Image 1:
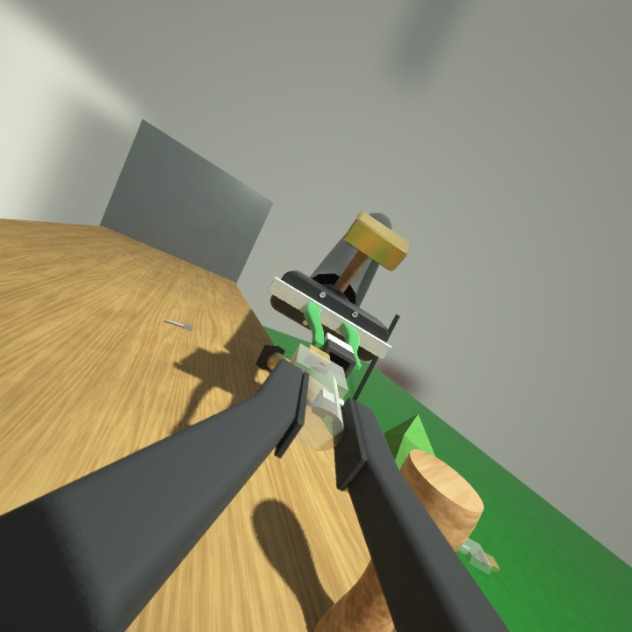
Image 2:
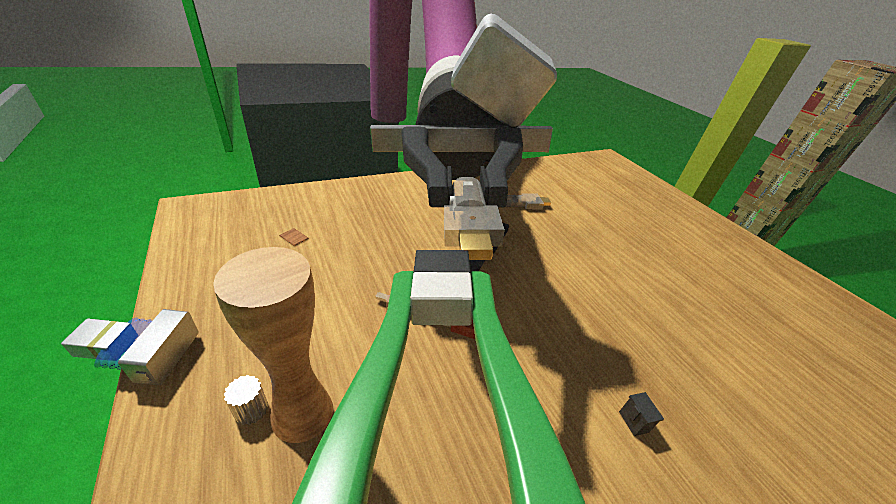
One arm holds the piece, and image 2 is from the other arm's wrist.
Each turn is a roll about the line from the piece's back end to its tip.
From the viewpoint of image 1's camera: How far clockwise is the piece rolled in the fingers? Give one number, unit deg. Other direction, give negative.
0
